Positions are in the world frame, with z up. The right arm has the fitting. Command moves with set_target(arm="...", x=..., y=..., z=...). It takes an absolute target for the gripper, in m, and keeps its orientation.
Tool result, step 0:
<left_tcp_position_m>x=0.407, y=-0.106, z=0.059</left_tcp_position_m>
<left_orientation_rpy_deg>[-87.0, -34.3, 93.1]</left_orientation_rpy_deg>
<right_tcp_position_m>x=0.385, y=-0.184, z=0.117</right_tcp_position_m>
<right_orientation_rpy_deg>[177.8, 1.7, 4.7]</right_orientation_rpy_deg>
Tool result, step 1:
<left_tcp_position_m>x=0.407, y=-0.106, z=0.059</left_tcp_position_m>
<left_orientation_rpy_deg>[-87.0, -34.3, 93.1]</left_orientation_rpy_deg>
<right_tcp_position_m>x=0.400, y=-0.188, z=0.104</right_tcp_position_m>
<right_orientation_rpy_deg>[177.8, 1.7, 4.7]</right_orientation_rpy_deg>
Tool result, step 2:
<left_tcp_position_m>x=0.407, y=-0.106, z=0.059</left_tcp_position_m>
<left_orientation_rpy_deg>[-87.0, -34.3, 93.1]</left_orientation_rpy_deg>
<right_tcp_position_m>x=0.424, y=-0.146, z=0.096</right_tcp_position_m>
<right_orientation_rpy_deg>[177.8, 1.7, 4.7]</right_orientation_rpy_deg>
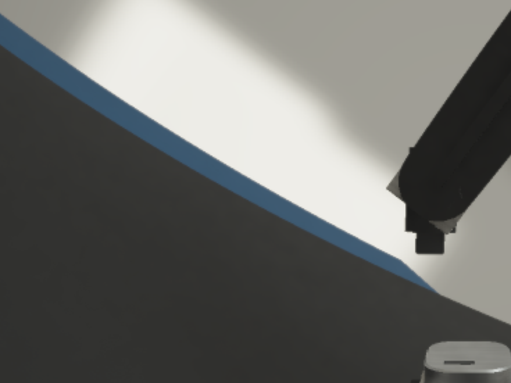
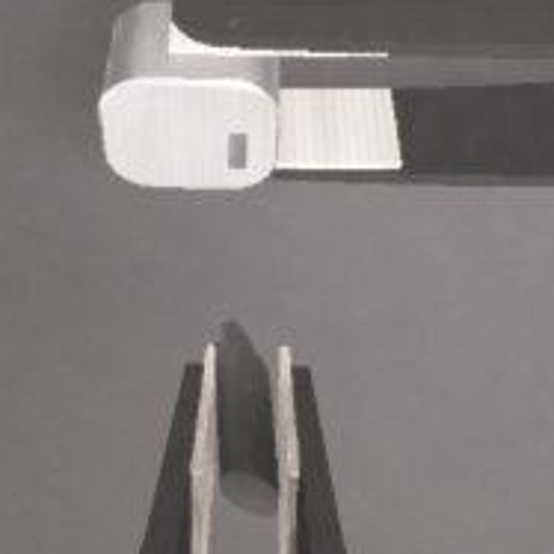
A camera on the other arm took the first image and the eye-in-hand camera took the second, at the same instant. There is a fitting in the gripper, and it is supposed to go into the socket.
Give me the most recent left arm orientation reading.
[-87.0, -34.3, 93.1]
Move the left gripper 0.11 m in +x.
set_target(arm="left", x=0.517, y=-0.106, z=0.059)
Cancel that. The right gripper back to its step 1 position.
set_target(arm="right", x=0.400, y=-0.188, z=0.104)
